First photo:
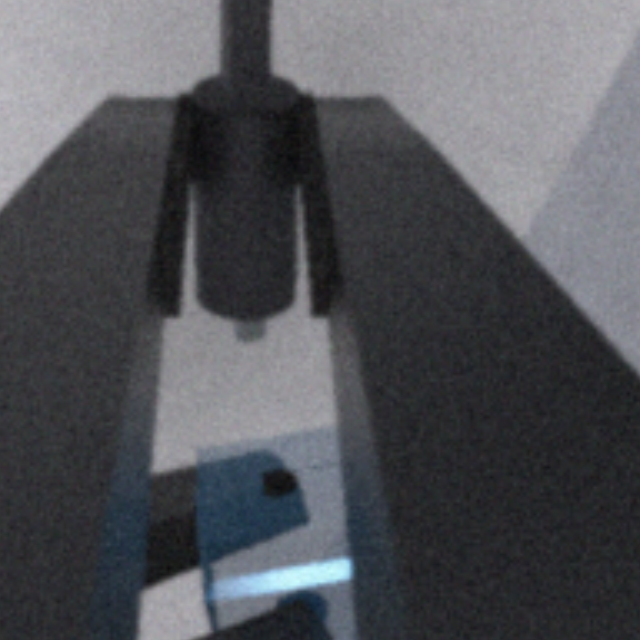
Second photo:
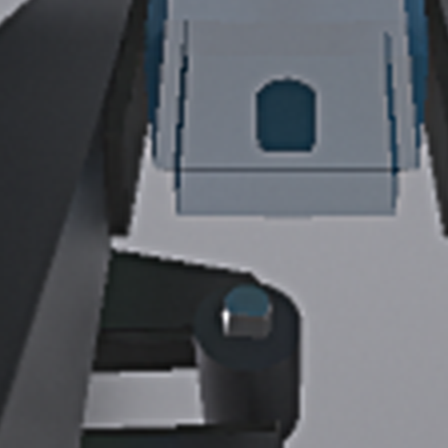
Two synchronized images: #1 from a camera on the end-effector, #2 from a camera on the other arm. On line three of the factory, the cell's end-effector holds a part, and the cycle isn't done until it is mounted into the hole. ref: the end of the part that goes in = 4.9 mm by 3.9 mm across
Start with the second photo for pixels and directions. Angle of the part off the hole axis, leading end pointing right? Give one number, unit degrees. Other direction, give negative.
0
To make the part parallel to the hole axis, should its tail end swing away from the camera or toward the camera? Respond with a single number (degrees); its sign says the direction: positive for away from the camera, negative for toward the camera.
-8
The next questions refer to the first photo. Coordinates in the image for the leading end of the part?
(246, 331)
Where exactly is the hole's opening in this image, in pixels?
(276, 483)
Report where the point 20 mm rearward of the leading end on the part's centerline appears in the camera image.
(245, 173)
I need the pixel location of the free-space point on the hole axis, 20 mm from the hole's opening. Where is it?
(253, 358)
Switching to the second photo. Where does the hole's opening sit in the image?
(286, 137)
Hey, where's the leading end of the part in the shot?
(247, 304)
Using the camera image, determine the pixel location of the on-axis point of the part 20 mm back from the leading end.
(249, 380)
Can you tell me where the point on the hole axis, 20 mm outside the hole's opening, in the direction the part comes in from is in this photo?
(286, 265)
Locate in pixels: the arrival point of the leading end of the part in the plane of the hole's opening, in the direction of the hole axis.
(242, 138)
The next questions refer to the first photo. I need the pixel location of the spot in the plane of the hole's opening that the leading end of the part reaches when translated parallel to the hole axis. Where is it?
(279, 504)
